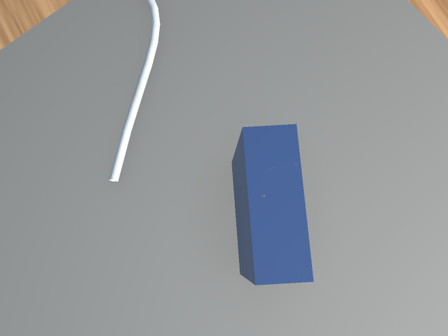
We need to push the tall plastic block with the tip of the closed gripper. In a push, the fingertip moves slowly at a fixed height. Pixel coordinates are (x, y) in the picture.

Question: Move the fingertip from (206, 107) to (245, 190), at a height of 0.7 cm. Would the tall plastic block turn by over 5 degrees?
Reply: No.
